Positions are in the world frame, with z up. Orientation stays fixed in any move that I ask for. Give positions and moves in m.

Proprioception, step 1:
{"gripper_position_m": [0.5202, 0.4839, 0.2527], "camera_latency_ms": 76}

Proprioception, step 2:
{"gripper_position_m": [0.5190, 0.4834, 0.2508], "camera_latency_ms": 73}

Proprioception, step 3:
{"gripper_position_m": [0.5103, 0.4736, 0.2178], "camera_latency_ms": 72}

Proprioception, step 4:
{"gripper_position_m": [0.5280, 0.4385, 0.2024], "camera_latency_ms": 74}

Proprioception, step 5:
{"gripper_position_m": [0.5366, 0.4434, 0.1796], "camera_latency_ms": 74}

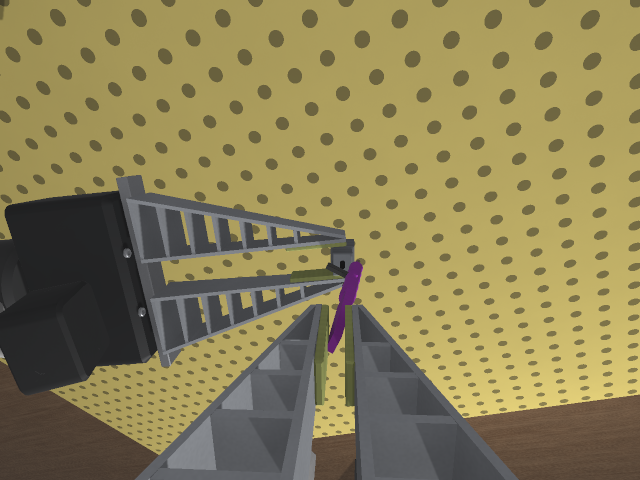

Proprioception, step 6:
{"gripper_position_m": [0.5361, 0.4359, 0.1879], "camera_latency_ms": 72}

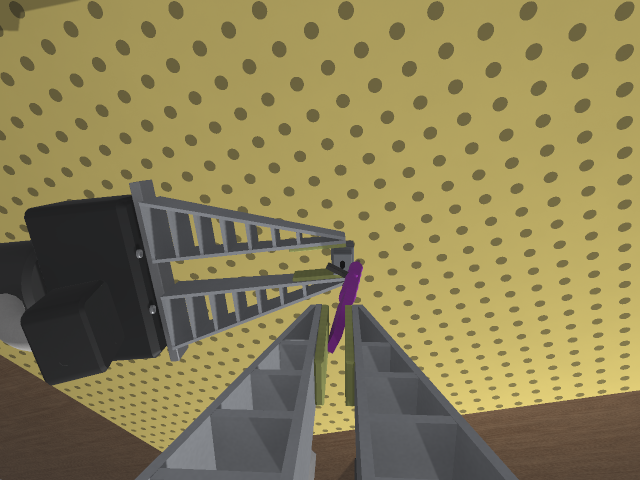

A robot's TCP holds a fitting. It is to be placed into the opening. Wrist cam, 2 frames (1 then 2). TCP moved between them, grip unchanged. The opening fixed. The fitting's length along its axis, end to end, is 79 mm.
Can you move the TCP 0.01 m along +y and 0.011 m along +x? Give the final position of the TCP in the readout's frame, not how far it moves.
[0.5471, 0.4459, 0.1879]
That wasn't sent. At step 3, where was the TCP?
[0.5103, 0.4736, 0.2178]
